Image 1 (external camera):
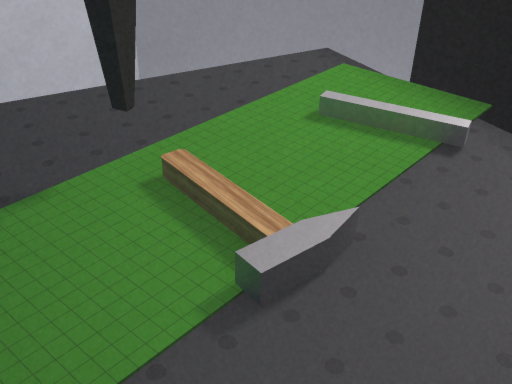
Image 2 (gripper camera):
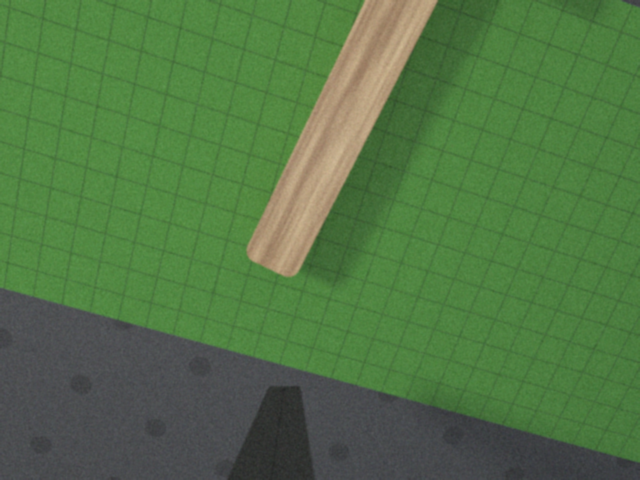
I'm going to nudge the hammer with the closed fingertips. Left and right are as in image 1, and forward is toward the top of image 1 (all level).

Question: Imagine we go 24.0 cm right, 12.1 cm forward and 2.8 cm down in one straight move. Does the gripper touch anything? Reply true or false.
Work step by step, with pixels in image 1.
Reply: Path of the gripper's tip: (123, 108) to (378, 91)
Height above the table: 5.5 cm to 2.8 cm
Nothing is in the way.
Answer: false
